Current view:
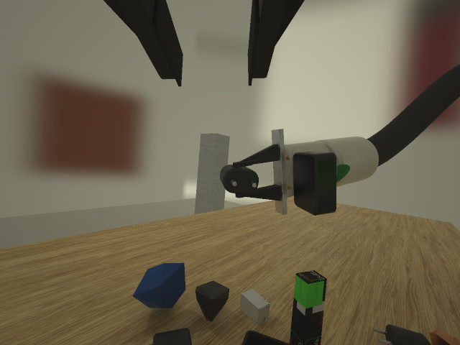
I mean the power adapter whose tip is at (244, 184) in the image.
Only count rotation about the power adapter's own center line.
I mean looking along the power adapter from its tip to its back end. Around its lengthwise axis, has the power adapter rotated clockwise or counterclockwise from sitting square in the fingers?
clockwise
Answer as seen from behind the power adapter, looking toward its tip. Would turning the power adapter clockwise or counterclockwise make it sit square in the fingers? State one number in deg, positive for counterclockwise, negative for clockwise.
-10
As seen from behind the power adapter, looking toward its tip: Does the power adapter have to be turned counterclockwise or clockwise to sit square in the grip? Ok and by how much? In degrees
clockwise, 10 degrees
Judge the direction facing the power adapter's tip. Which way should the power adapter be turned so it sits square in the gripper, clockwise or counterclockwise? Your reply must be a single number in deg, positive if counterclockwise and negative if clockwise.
+10
